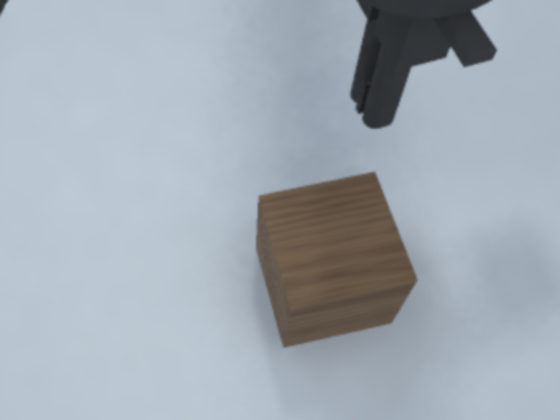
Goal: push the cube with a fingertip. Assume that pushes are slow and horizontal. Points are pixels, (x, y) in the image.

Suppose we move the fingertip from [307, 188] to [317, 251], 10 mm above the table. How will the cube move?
It slides along with almost no turn.
